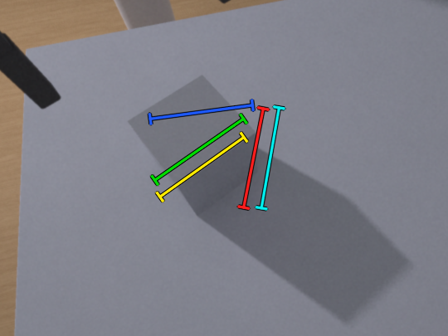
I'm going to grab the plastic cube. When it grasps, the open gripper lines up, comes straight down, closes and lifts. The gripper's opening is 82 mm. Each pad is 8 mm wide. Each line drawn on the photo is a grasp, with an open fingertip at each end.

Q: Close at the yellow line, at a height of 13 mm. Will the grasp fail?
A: No.
